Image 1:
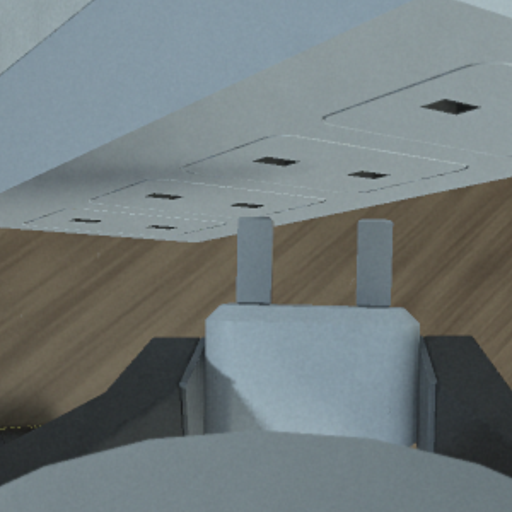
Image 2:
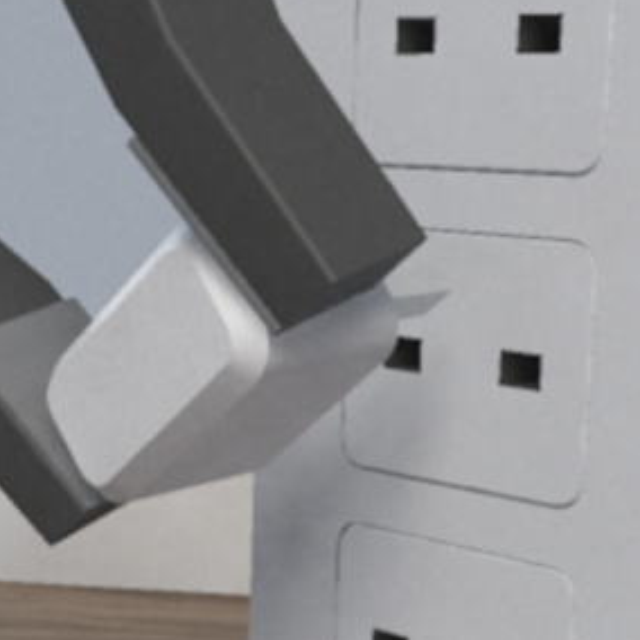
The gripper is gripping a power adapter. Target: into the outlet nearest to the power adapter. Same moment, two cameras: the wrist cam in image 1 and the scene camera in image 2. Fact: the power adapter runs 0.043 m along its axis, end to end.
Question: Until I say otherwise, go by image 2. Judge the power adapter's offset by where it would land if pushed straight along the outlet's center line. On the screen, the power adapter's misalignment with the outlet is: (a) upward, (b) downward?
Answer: (a) upward
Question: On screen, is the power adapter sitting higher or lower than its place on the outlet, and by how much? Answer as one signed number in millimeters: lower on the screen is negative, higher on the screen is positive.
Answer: +4.4 mm
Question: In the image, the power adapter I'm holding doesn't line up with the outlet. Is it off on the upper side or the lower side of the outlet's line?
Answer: upper
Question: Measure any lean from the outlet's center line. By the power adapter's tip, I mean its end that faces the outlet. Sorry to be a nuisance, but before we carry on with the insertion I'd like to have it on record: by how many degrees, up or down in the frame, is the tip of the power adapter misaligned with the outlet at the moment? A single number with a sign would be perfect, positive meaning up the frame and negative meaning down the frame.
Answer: +5°
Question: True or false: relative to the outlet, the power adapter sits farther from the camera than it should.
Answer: True
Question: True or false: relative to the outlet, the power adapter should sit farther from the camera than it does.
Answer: False
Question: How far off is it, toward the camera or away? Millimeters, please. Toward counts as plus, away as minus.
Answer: -4.3 mm
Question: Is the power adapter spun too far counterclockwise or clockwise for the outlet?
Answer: Counterclockwise
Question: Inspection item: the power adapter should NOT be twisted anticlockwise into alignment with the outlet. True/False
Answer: True
